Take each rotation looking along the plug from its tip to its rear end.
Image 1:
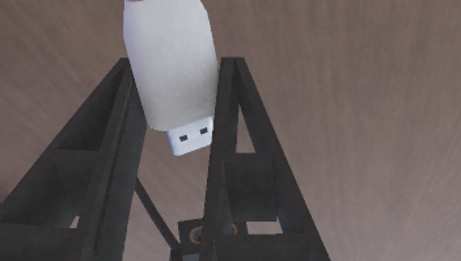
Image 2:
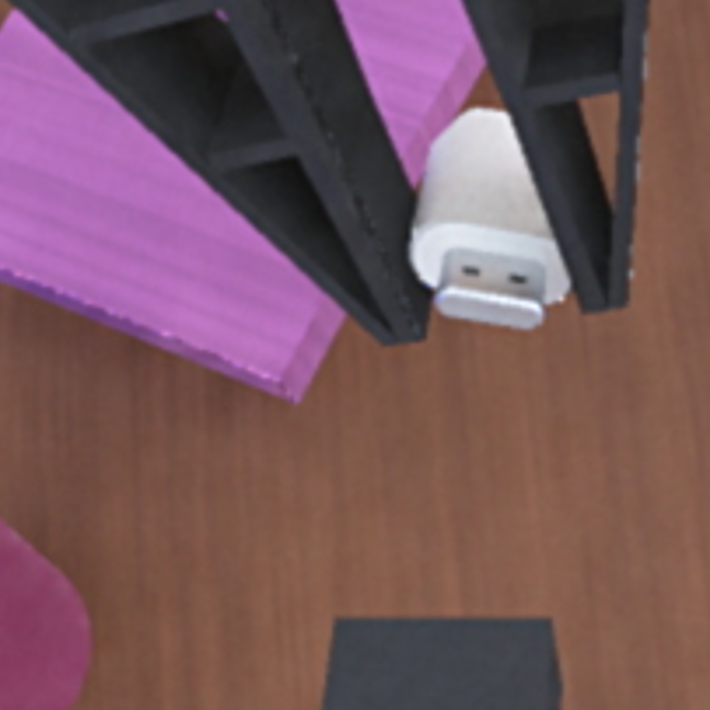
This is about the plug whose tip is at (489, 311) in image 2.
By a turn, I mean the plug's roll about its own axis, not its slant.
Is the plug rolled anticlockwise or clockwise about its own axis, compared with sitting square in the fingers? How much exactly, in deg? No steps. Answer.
clockwise, 26 degrees

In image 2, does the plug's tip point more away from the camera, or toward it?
toward
